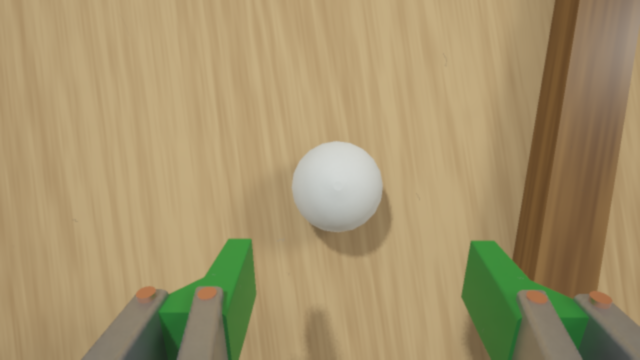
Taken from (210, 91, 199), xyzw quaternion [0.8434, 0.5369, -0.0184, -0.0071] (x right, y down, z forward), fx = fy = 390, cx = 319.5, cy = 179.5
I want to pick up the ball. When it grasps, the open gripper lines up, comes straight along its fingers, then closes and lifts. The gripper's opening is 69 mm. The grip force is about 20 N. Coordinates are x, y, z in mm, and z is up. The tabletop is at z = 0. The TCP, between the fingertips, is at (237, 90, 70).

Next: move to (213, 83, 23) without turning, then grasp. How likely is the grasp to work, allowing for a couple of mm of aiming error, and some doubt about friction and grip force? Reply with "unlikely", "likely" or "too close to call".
too close to call

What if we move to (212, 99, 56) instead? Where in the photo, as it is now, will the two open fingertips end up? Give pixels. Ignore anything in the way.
(258, 188) and (446, 189)

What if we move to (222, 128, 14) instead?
(336, 181) and (483, 182)

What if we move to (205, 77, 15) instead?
(225, 194) and (370, 194)

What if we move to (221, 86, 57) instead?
(233, 226) and (424, 227)
